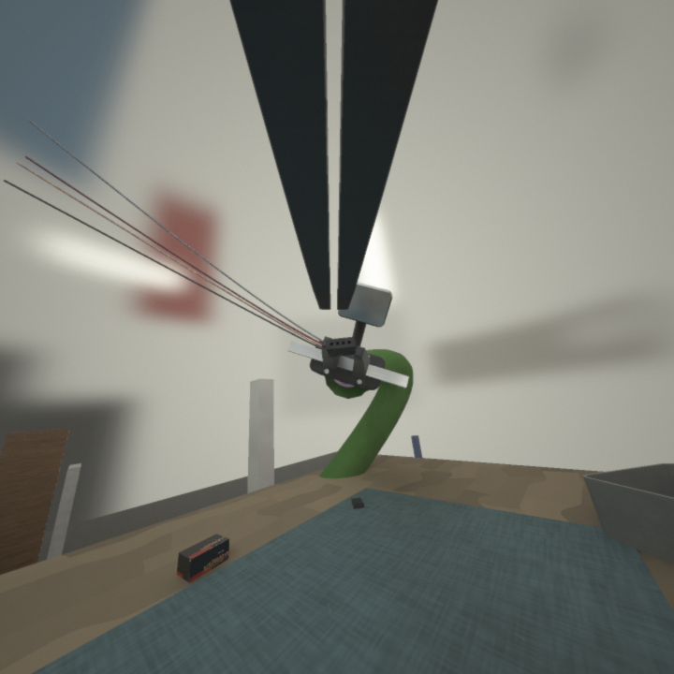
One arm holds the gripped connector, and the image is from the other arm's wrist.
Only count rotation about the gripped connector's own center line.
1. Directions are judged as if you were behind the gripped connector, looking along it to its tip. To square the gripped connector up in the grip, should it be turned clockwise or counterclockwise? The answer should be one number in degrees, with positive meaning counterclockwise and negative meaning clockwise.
23
